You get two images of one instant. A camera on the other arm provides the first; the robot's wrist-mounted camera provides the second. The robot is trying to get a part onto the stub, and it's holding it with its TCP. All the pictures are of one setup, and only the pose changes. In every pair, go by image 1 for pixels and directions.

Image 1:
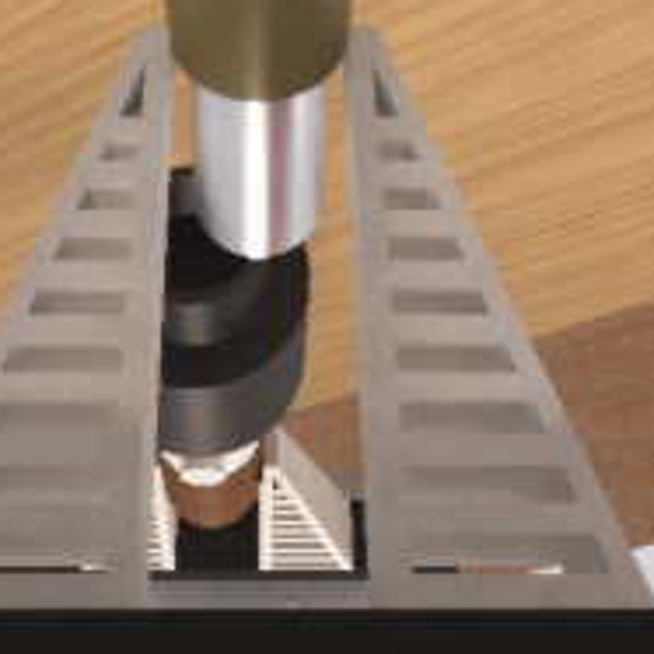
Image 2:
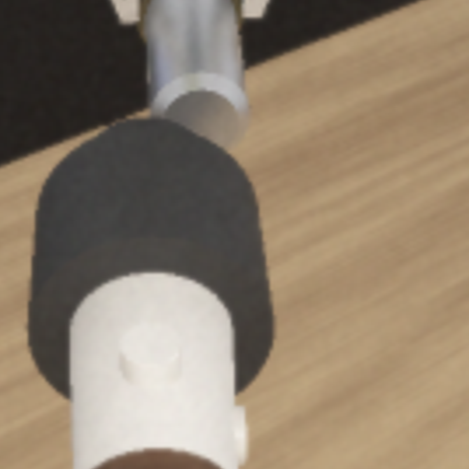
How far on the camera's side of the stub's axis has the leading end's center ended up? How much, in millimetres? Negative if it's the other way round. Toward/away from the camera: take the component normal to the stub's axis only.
-2.8
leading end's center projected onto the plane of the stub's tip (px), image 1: (190, 190)

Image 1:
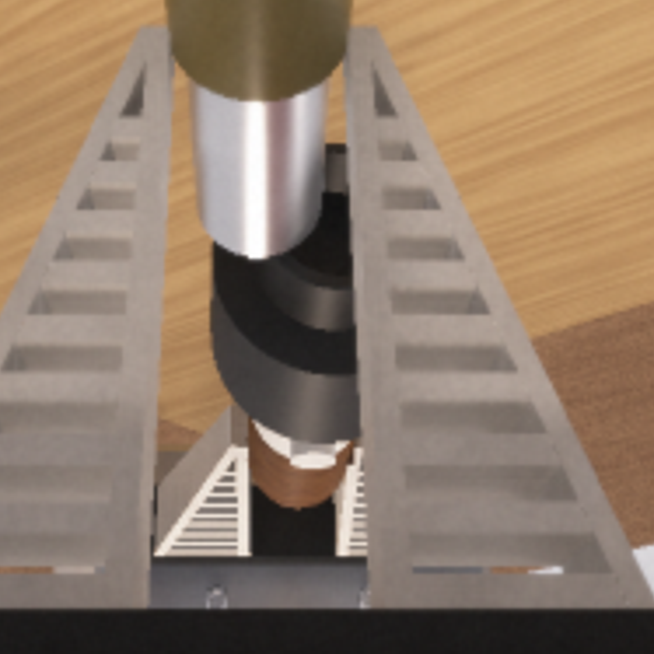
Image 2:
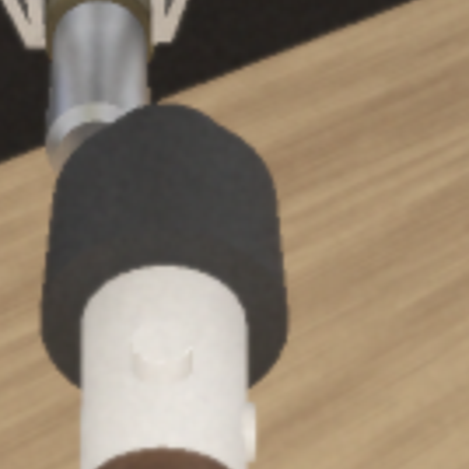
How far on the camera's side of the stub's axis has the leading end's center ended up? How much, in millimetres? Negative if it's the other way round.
-0.9
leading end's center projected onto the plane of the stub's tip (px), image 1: (337, 204)

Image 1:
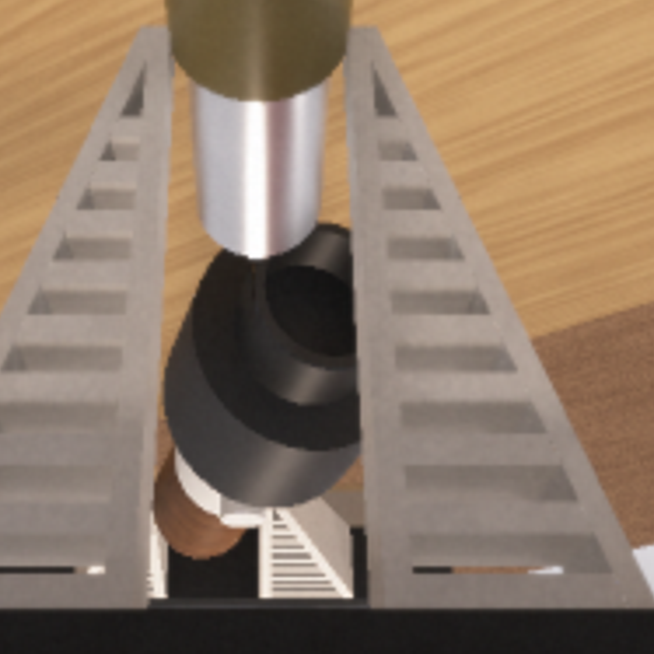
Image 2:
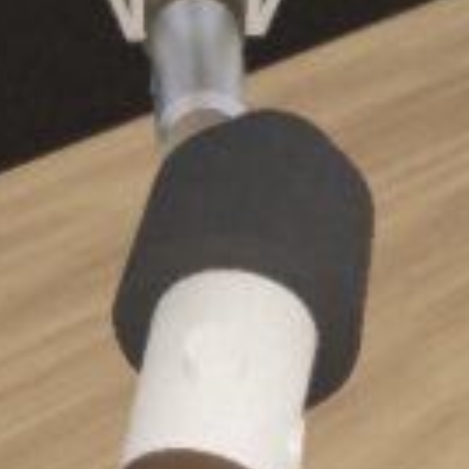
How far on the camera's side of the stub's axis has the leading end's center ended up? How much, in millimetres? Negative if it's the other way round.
+4.0
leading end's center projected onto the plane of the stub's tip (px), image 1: (332, 236)

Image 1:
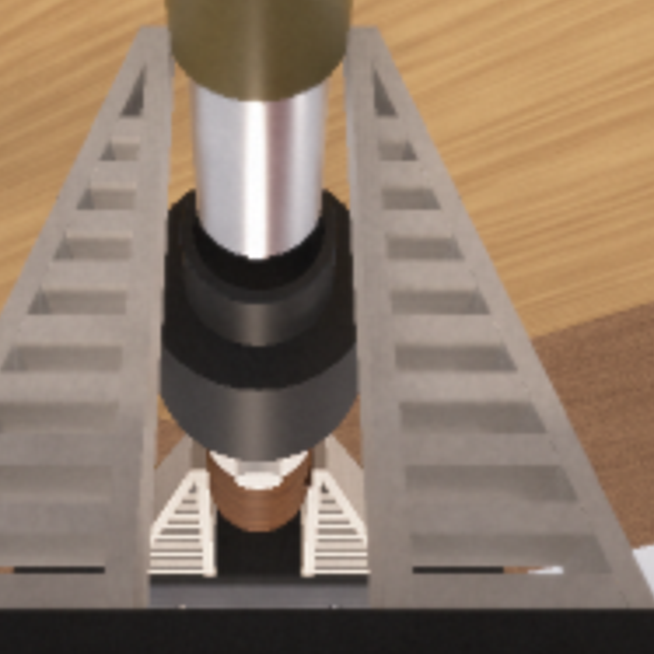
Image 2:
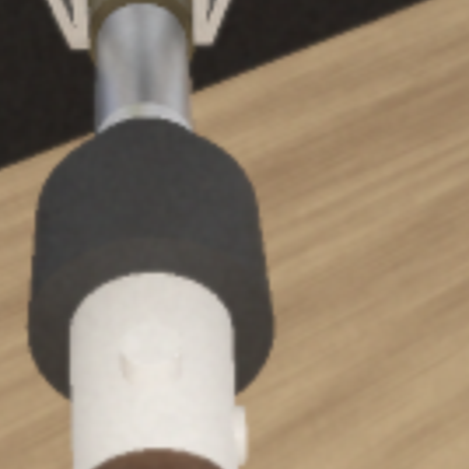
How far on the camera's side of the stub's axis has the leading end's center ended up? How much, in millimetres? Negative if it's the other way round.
0.0
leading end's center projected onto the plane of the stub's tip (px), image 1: (258, 205)
